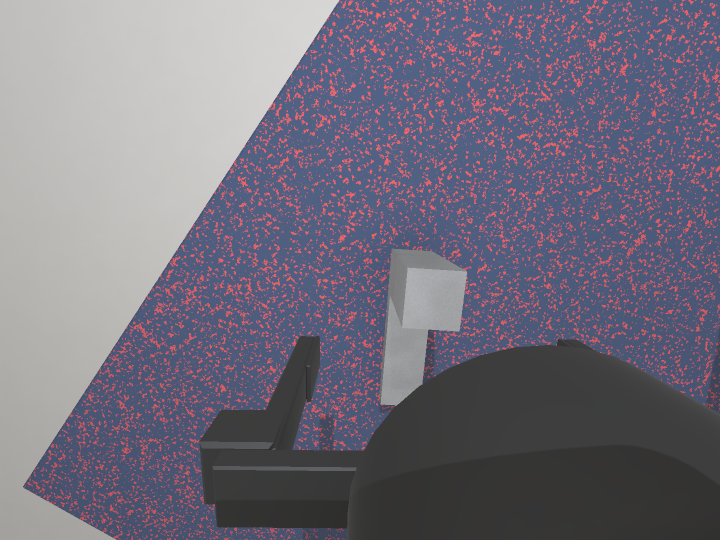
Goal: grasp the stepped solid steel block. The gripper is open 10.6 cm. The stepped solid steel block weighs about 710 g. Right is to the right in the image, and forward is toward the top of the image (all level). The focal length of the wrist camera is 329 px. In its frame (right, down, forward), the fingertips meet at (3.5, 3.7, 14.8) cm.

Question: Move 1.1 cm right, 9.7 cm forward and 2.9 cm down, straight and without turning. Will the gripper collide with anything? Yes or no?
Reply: No

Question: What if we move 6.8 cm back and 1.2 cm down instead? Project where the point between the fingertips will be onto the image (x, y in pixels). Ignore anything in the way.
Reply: (427, 464)

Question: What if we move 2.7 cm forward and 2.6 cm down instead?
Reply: (428, 281)

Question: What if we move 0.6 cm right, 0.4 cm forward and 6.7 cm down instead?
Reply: (423, 301)

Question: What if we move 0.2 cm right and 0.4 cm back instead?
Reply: (441, 361)
